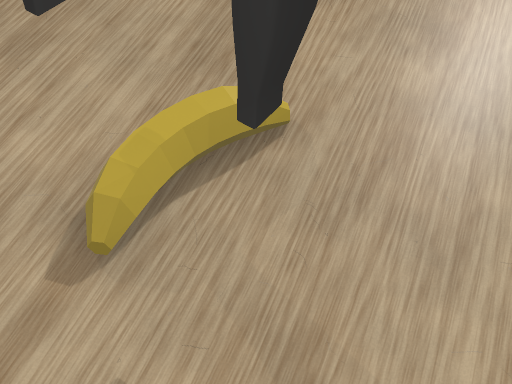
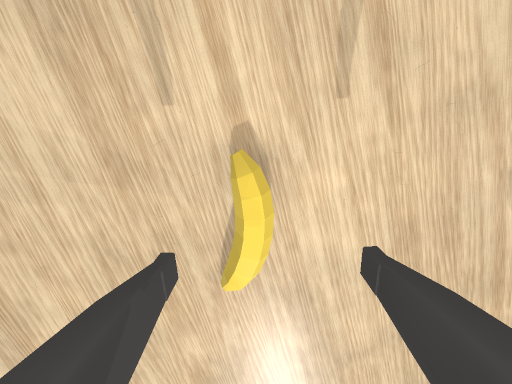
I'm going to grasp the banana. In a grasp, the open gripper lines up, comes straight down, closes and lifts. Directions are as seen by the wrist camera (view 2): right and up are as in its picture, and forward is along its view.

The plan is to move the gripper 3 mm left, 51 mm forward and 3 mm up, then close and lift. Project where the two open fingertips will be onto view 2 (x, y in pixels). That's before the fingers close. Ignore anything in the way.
(195, 241) and (327, 237)

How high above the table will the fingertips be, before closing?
8 mm

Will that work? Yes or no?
Yes

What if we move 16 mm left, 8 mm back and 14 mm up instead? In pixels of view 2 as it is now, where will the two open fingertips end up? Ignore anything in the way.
(142, 244) and (337, 238)

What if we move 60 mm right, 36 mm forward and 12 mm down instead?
(276, 266) and (421, 262)

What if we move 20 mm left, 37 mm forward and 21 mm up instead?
(167, 220) and (310, 216)
